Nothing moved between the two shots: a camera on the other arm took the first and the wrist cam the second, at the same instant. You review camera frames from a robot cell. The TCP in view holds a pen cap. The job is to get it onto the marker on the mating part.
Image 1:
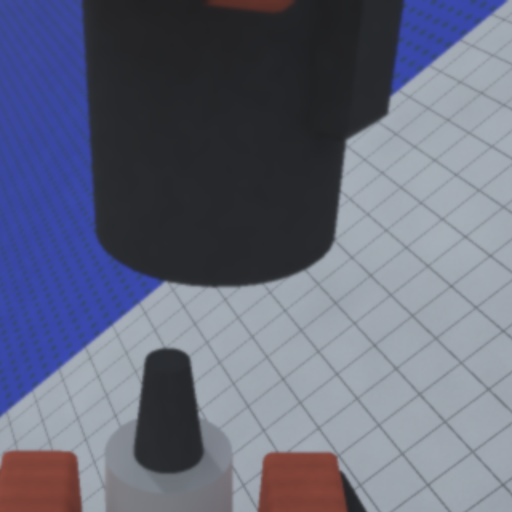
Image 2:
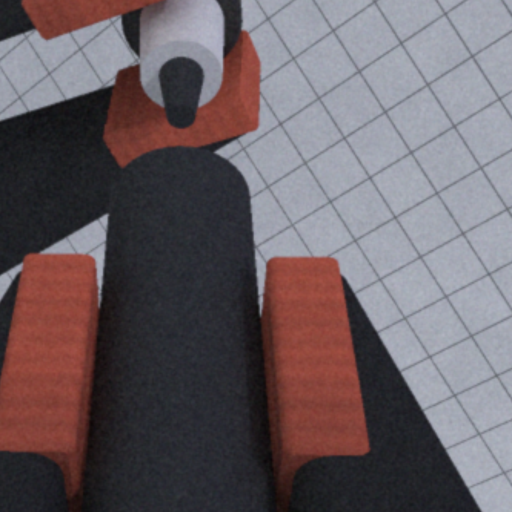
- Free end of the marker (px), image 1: (167, 360)
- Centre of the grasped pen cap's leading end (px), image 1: (215, 230)
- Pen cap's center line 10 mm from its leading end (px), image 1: (219, 81)
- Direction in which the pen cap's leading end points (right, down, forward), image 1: [-0.01, 0.77, 0.64]
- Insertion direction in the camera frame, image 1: [-0.01, 0.77, 0.64]
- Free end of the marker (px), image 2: (181, 116)
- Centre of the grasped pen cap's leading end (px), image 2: (180, 200)
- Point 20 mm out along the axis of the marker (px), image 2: (180, 224)
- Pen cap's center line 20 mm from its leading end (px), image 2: (179, 328)
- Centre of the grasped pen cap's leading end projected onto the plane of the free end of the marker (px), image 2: (180, 140)
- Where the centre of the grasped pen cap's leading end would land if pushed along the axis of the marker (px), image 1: (211, 371)

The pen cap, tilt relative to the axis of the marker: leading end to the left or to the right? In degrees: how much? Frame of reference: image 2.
0.2 deg left

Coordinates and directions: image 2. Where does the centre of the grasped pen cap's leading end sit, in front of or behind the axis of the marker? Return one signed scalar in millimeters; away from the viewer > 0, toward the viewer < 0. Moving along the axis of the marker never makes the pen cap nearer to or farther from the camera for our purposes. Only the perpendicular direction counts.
4

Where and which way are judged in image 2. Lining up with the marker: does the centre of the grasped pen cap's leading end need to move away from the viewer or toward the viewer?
Toward

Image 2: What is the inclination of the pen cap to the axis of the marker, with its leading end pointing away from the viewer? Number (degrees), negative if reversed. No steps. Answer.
-0.1

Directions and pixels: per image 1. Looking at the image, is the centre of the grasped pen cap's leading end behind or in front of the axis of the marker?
In front

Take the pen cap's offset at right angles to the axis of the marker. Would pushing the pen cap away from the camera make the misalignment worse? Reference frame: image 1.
No
